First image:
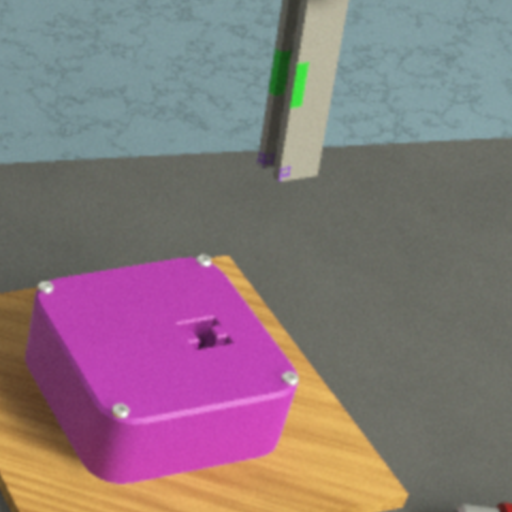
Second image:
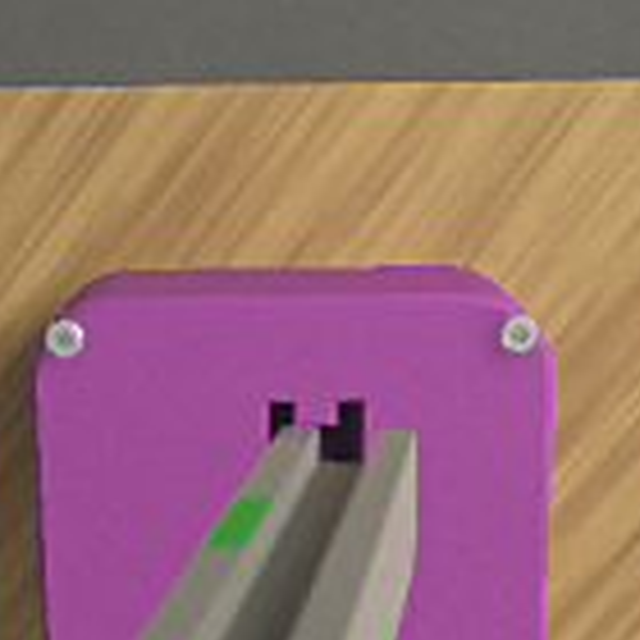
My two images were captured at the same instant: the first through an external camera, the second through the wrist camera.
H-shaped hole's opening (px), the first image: [204, 332]
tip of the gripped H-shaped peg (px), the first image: [286, 169]
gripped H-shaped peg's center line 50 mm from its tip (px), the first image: [313, 9]
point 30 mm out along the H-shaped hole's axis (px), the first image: [223, 261]
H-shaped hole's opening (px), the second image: [314, 449]
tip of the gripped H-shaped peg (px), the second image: [348, 493]
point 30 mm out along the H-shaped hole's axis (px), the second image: [321, 512]
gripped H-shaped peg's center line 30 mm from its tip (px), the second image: [301, 600]
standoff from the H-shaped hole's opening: 64.3 mm
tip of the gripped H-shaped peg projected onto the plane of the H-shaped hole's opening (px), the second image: [324, 362]
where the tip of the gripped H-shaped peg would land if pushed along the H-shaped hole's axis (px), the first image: [240, 329]

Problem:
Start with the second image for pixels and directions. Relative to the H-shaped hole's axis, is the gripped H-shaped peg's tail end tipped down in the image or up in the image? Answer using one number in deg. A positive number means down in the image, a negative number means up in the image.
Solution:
0

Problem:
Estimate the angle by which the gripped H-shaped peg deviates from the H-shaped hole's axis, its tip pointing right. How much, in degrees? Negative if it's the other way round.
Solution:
+10

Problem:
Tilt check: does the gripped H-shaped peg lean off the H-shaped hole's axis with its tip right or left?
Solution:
right

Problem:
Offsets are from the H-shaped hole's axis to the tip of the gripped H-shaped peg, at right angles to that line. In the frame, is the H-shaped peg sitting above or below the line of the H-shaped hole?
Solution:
Above

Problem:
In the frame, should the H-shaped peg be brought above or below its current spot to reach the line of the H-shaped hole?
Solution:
Below

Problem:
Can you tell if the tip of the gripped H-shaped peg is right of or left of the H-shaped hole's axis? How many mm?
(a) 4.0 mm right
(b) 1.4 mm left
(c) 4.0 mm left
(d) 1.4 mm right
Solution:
d

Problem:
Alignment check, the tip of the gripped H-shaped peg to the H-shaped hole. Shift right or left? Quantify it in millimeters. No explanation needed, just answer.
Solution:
left, 1.4 mm

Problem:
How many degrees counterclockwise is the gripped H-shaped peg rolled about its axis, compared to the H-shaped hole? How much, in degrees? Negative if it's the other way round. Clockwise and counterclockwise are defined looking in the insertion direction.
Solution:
0

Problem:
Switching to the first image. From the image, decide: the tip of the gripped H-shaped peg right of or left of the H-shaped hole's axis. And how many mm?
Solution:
right, 11.0 mm

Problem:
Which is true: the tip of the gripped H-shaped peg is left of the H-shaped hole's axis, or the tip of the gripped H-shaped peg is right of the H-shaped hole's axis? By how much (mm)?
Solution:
right, 11.0 mm
